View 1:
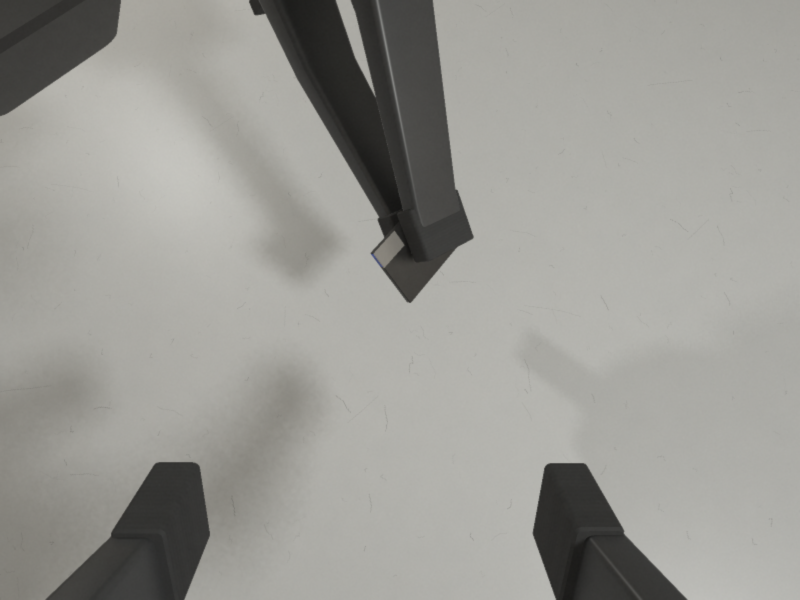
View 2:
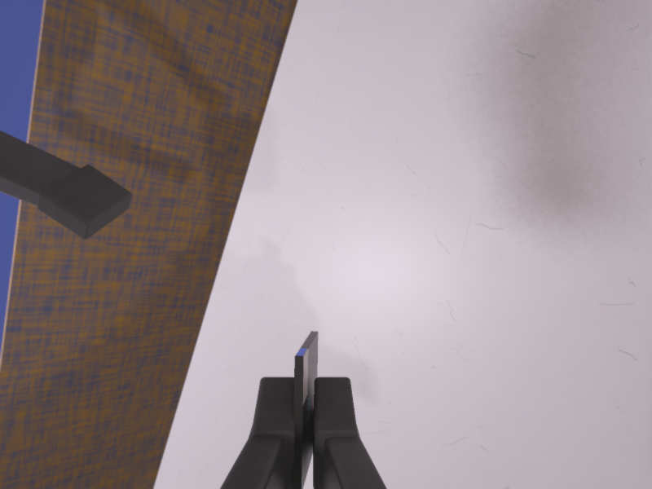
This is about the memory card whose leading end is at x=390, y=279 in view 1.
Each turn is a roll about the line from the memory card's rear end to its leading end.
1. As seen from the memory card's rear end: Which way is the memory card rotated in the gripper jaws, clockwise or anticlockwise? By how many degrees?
9 degrees anticlockwise
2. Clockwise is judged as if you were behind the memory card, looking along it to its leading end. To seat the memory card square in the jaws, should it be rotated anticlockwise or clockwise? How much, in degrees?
9 degrees clockwise
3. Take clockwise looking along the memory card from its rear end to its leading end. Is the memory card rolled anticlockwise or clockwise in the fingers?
Anticlockwise
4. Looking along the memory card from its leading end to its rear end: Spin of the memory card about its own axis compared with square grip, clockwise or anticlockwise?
Clockwise
